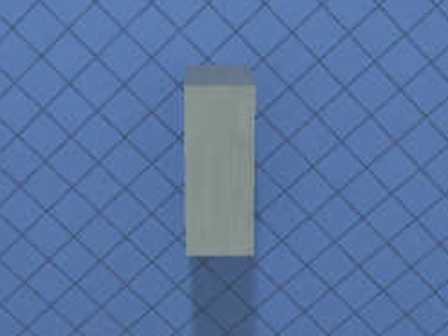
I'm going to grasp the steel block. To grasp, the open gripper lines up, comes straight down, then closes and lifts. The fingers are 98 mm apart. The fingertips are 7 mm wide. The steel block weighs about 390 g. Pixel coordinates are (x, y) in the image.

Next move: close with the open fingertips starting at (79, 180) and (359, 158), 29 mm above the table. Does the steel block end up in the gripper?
Yes.
